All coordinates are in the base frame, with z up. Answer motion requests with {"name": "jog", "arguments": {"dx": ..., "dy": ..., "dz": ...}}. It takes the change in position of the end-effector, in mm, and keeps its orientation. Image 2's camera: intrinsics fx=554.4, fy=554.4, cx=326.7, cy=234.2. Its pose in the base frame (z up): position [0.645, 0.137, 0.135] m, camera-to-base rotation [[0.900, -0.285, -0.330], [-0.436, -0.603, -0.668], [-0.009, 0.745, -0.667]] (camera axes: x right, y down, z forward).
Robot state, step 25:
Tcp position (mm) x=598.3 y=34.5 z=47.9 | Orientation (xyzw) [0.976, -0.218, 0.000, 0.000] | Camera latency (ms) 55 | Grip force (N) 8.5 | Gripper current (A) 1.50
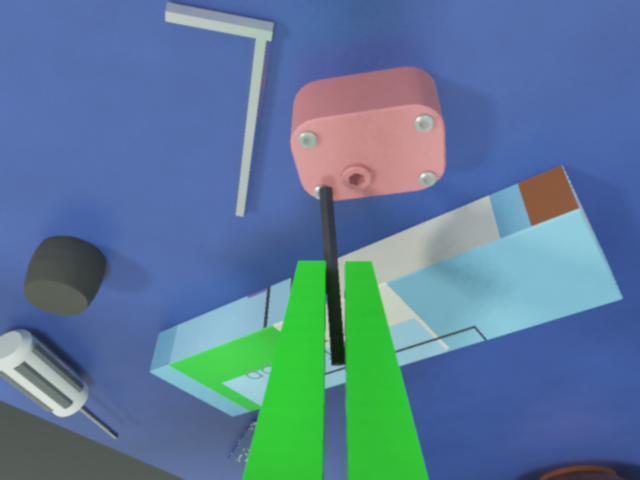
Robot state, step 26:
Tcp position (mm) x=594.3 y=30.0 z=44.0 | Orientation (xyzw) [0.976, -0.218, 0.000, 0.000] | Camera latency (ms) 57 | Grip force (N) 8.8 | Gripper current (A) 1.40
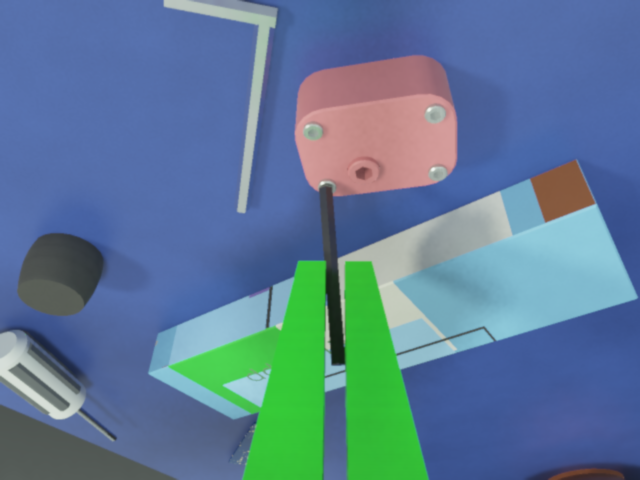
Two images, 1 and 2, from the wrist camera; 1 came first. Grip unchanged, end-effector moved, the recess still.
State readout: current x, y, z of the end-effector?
x=594.3 y=30.0 z=44.0

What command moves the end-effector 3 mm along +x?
{"name": "jog", "arguments": {"dx": 3.0, "dy": 0.0, "dz": 0.0}}

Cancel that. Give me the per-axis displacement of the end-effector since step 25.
x=-4.0 y=-4.5 z=-3.9
